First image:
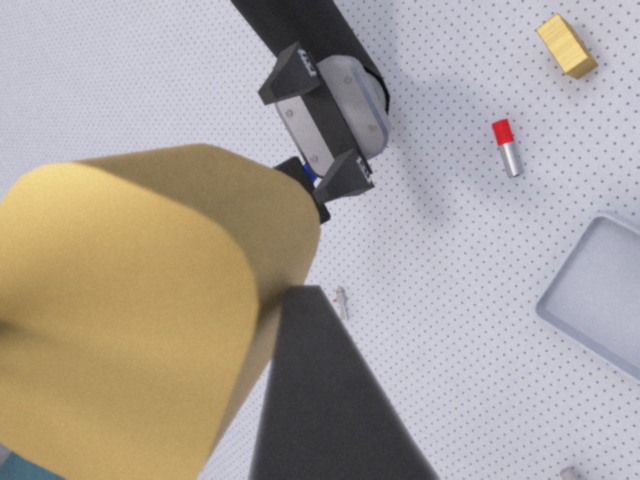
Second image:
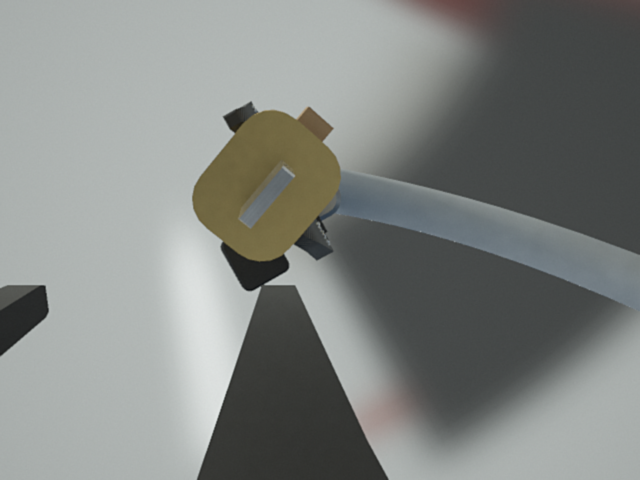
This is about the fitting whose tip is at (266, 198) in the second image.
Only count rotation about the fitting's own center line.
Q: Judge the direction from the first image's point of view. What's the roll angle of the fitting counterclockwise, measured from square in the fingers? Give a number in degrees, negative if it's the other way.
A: -21

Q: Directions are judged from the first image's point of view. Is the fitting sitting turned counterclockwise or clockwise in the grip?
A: clockwise
